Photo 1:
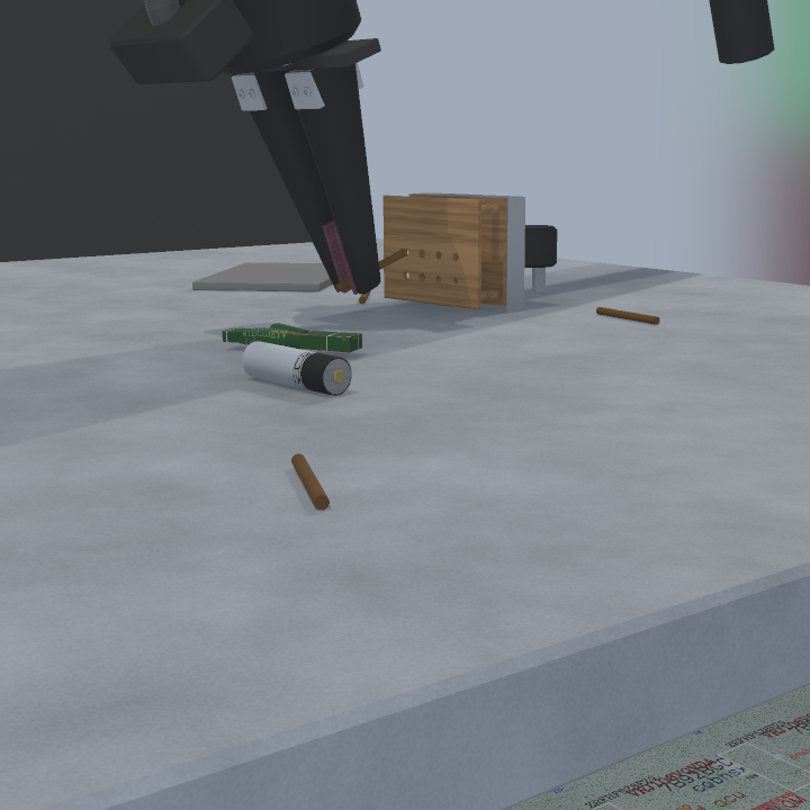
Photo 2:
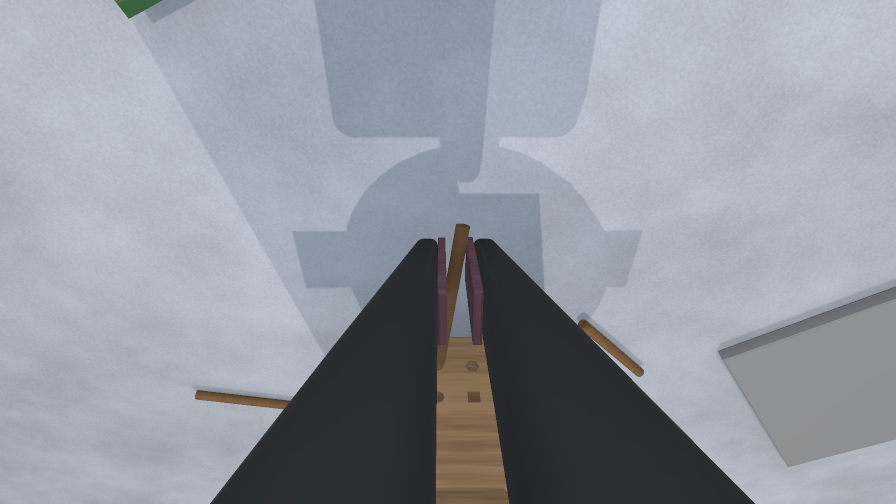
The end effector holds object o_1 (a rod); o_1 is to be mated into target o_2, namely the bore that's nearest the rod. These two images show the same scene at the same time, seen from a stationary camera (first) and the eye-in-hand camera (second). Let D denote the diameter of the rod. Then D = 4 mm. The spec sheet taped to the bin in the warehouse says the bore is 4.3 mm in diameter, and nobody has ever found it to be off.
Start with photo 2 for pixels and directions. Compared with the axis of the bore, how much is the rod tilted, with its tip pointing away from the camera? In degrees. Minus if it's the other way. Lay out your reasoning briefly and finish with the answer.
If it were straight, the rod would be seen about 36° from end-on
It's seen about 58° from end-on
Its tail end leans 58 - 36 = 22° away from the camera, so its tip points towards the camera
So: -22

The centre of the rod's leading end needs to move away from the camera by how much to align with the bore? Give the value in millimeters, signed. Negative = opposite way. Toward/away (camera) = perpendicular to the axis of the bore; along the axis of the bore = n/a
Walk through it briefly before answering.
Photo 2: tip at [438, 361], bore at [438, 396]
Photo 1: tip at [404, 252], bore at [438, 255]
Let g be the gap along the axis, d the offset away from photo 2's camera, and s the offset to the right in photo 2
s ≈ 0.2 mm
In photo 2 it looks 10.3 mm out along the axis: 0.53 g + 0.85 d = 10.3
In photo 1 it looks 17.3 mm out along the axis: 0.7 g + 0.09 d + 0.71 s = 17.3
Solving: g = 25.0 mm, d = -3.4 mm
So: 3.4

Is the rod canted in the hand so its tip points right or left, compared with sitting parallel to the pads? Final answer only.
Left

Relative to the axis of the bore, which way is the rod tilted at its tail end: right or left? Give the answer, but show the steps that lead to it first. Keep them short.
Tip at [438, 361]
30 mm back along its center line: [454, 271]
If it were straight, that would be at [438, 293]
The difference has a component of 17.1 px right
At about 3.64 px/mm, that's 17.1 / 3.64 = 4.7 mm
Its tail end leans asin(4.7 / 30) = 9° that way, so its tip points left
So: Right
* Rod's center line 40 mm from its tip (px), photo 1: [342, 285]
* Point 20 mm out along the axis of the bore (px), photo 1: [411, 258]
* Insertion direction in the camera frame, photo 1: [0.72, -0.15, 0.68]
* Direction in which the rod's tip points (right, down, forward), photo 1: [0.76, -0.47, 0.44]
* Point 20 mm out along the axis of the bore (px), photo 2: [437, 361]
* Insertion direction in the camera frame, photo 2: [0.00, 0.77, 0.64]
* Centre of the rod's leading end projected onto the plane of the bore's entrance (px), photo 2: [438, 405]
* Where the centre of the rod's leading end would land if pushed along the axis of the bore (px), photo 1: [438, 248]
